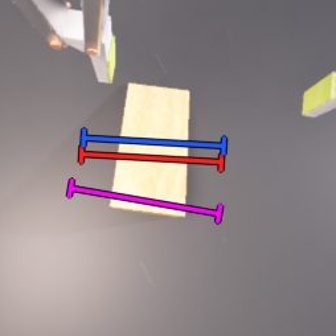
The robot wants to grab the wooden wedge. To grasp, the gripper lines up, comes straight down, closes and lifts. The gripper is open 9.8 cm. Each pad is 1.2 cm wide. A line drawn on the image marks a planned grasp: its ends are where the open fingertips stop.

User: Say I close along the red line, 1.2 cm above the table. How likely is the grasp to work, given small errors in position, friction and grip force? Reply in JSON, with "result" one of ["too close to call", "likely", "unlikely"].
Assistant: {"result": "likely"}
